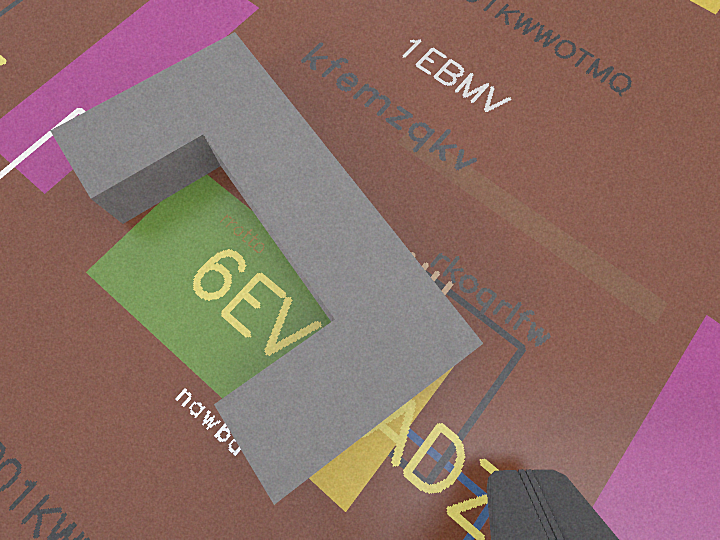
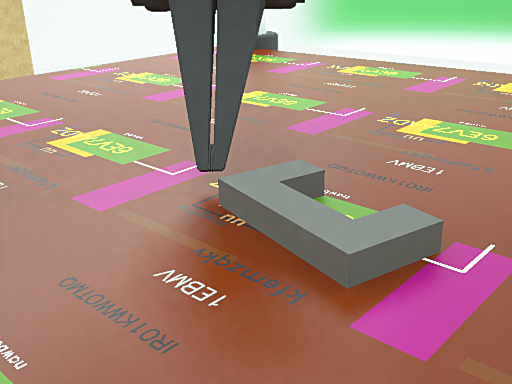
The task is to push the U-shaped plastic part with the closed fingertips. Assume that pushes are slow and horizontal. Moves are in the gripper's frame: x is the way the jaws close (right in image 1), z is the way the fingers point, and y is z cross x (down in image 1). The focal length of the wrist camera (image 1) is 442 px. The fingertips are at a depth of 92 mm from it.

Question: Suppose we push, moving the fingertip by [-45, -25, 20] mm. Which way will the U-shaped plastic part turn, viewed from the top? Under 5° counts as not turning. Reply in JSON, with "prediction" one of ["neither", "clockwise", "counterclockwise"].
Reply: {"prediction": "clockwise"}

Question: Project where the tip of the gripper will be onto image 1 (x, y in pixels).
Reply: [310, 326]

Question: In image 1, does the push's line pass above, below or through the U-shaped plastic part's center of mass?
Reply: Below it

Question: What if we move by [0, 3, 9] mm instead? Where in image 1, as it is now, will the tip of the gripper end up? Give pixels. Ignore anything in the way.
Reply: [508, 455]
